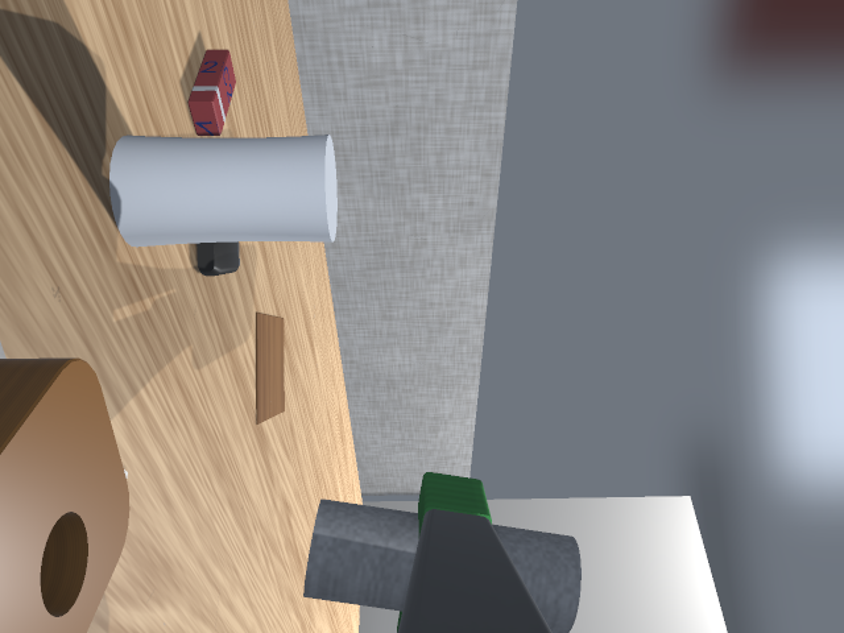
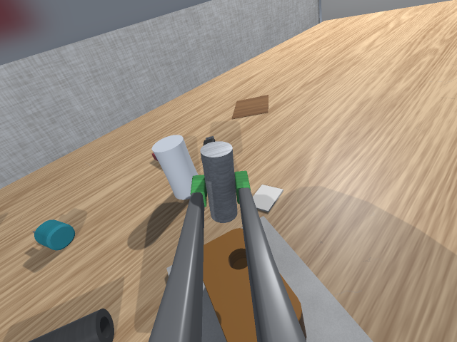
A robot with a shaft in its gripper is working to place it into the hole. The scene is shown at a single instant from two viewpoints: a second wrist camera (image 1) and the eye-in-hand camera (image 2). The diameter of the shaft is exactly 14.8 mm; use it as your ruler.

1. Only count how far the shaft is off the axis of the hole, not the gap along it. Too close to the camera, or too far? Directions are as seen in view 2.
Too far.
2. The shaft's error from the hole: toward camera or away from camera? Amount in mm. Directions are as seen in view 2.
Away from camera, 3.8 mm.
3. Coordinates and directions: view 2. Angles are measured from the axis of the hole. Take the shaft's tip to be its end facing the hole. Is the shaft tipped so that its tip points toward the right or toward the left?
Its tip points toward the left.
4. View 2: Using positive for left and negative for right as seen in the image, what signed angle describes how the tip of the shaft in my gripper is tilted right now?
9.9°
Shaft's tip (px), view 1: [313, 546]
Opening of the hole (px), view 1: [65, 563]
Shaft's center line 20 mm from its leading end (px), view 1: [439, 565]
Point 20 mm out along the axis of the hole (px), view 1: [199, 560]
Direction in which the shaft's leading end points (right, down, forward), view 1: [-0.99, -0.16, -0.04]
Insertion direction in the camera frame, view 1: [-1.00, 0.02, -0.01]
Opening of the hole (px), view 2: [239, 258]
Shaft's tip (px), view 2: [224, 213]
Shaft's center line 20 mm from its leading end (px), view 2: [220, 184]
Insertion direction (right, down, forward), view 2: [0.25, 0.79, 0.56]
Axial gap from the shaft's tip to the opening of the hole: 36.5 mm
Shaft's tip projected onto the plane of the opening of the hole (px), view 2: [239, 253]
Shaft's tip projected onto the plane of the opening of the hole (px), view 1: [77, 551]
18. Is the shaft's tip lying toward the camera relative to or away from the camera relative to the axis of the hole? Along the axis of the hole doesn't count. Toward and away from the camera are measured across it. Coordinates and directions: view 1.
Away
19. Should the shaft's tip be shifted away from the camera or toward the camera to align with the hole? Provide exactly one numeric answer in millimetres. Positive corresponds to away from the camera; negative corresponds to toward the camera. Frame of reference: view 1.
-3.5
